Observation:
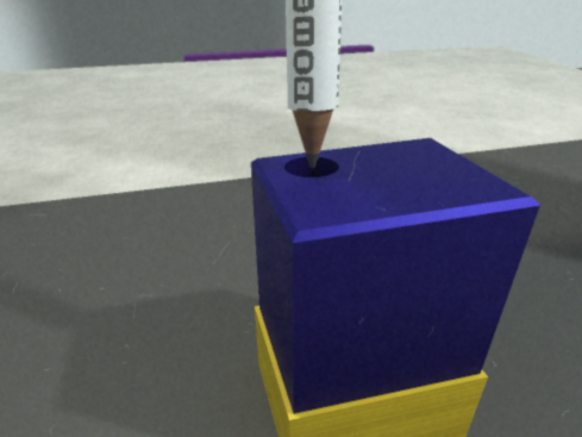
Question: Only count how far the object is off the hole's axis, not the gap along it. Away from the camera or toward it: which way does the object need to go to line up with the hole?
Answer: away
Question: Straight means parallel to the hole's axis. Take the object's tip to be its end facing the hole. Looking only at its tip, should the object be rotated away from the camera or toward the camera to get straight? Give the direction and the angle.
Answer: Away from the camera, 7°
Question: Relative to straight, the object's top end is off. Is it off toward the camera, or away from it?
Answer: away
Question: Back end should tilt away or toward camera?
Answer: toward
